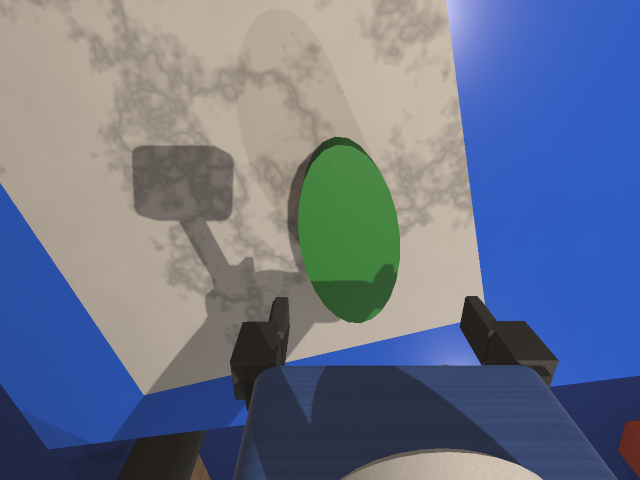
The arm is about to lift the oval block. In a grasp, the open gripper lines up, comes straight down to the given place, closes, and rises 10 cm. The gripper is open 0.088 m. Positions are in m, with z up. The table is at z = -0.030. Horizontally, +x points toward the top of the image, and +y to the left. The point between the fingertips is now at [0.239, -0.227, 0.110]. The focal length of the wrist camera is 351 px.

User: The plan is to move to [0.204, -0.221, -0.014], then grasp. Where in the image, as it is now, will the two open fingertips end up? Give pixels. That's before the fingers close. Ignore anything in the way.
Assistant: [295, 261] and [396, 261]

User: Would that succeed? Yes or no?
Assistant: Yes

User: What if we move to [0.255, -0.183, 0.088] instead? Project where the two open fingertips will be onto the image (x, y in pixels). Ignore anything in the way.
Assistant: [211, 264] and [372, 263]

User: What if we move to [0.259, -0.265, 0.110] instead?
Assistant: [365, 278] and [546, 277]
